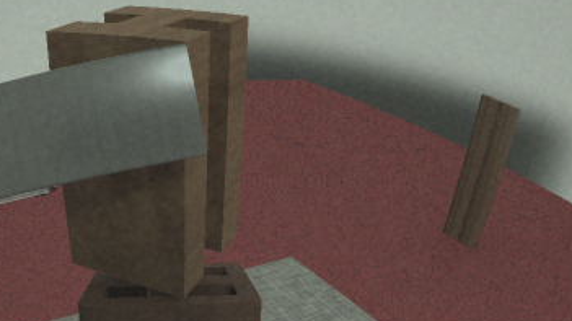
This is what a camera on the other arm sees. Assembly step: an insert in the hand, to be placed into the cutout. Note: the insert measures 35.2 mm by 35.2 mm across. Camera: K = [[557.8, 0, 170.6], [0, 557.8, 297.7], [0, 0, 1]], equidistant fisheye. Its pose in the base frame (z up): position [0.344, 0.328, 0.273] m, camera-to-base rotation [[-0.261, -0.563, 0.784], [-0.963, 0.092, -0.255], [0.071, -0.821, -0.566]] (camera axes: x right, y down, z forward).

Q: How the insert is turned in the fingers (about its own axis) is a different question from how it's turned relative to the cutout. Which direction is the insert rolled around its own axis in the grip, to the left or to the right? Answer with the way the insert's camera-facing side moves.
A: left

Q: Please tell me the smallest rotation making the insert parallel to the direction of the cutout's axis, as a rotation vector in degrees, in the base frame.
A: [5, 23, -2]

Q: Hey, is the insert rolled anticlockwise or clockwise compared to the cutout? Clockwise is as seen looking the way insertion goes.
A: clockwise

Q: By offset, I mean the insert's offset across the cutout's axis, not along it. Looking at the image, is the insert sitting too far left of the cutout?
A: Yes

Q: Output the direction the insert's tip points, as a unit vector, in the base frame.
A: [0.06, -0.10, -0.99]

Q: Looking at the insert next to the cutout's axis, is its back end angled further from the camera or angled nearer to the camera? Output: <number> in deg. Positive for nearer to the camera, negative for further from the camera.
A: +24

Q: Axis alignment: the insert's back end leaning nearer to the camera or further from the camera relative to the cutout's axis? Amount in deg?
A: 24 deg nearer

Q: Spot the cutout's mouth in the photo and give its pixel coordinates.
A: (169, 280)

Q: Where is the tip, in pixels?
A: (157, 247)

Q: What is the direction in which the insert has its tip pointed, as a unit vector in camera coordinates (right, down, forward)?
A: [0.01, 0.78, 0.63]

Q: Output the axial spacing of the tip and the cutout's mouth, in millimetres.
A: 9.9

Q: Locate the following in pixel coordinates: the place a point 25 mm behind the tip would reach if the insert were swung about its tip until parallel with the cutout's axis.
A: (154, 160)

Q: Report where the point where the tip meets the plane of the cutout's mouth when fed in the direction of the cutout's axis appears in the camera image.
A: (158, 280)
